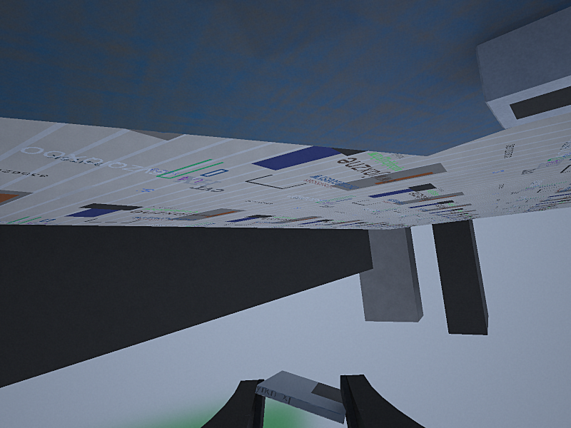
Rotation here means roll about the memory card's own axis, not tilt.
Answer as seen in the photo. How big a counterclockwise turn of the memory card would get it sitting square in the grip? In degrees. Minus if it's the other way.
18

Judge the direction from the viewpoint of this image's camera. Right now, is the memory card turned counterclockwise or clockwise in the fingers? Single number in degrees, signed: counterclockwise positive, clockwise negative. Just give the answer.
-18
